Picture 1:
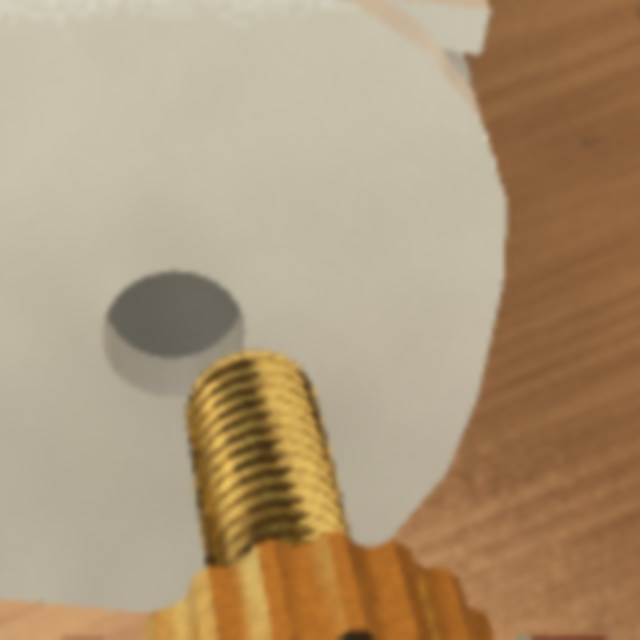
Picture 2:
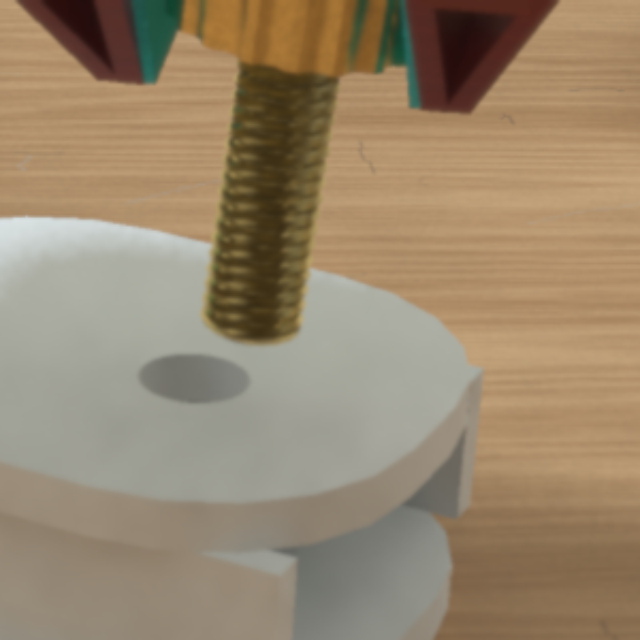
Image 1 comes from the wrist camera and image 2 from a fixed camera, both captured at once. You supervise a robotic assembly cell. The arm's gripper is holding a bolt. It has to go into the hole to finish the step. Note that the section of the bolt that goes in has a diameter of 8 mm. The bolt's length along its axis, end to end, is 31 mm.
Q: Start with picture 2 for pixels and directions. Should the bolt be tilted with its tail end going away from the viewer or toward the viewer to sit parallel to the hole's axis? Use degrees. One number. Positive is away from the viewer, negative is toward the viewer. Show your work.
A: If it were straight, the bolt would be seen about 65° from end-on
It's seen about 64° from end-on
Its tail end leans 65 - 64 = 1° toward the viewer, so its tip points away from the viewer
Answer: 1
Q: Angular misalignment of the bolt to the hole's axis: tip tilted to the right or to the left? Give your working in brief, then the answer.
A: Tip at (250, 324)
20 mm back along its center line: (287, 81)
If it were straight, that would be at (265, 77)
The difference has a component of 22.0 px to the right
At about 13.59 px/mm, that's 22.0 / 13.59 = 1.6 mm
Its tail end leans asin(1.6 / 20) = 5° that way, so its tip points to the left
Answer: Left
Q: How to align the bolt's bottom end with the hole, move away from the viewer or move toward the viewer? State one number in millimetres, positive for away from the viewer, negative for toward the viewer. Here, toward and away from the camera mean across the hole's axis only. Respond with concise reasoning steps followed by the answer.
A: Picture 2: tip at (250, 324), hole at (194, 378)
Picture 1: tip at (250, 404), hole at (173, 334)
Let g be the gap along the axis, d the offset away from picture 2's camera, and s the offset to the right in picture 2
s ≈ 4.1 mm
In picture 2 it looks 4.4 mm out along the axis: 0.9 g + 0.44 d = 4.4
In picture 1 it looks 4.1 mm out along the axis: 0.54 g - 0.81 d - 0.22 s = 4.1
Solving: g = 6.0 mm, d = -2.2 mm
Answer: 2.2
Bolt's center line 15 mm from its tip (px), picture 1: (283, 572)
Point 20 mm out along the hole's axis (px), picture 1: (172, 549)
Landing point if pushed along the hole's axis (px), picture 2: (246, 393)
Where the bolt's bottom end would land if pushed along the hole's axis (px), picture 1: (247, 347)
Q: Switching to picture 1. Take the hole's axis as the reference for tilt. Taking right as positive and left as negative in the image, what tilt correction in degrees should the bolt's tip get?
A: 5°
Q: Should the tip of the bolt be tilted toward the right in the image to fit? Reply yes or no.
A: yes
